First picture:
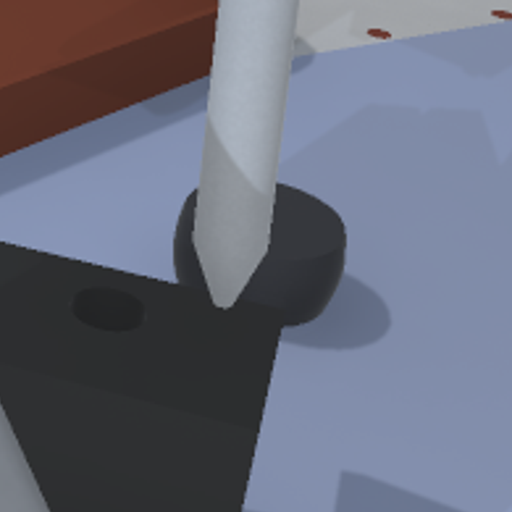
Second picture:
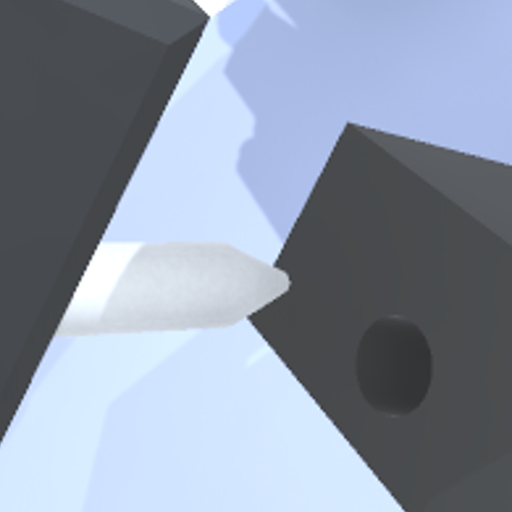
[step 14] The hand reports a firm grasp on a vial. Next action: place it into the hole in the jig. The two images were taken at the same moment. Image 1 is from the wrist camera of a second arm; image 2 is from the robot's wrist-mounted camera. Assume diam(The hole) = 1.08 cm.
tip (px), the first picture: (222, 304)
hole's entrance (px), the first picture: (108, 308)
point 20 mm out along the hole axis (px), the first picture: (127, 185)
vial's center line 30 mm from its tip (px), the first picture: (248, 93)
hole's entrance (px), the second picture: (392, 365)
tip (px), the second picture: (282, 282)
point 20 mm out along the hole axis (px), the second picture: (245, 345)
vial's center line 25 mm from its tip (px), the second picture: (100, 288)
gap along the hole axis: 5.1 mm
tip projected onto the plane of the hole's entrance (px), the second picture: (315, 287)
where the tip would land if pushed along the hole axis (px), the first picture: (216, 334)
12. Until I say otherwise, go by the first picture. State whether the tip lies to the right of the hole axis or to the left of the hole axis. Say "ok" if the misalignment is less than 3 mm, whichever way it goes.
right
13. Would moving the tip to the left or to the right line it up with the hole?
left
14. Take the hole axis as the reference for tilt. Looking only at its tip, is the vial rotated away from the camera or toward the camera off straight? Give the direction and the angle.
Toward the camera, 9°
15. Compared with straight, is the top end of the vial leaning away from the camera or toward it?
Away
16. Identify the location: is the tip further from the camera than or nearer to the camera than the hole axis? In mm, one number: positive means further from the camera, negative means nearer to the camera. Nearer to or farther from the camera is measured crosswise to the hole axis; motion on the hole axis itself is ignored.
-1.0
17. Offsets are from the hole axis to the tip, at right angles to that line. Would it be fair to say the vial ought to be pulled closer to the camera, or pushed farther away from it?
pushed
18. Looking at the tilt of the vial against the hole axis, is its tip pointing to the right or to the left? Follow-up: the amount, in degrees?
right, 4°
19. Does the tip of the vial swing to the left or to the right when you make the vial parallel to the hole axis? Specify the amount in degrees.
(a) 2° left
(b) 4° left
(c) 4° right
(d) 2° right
b
